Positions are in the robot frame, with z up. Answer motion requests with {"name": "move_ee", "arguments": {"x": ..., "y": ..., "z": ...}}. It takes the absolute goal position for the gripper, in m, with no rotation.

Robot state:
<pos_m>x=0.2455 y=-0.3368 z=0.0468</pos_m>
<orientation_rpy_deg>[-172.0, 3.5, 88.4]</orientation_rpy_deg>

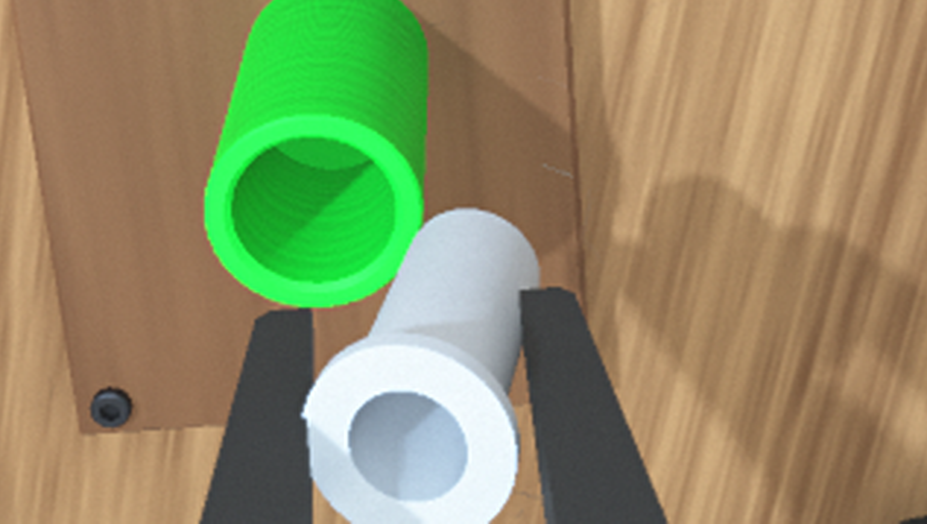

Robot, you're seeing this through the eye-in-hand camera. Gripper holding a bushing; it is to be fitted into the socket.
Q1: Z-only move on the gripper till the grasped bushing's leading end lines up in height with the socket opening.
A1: {"name": "move_ee", "arguments": {"x": 0.2455, "y": -0.3368, "z": 0.0391}}

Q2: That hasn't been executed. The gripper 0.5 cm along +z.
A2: {"name": "move_ee", "arguments": {"x": 0.2455, "y": -0.3368, "z": 0.0518}}
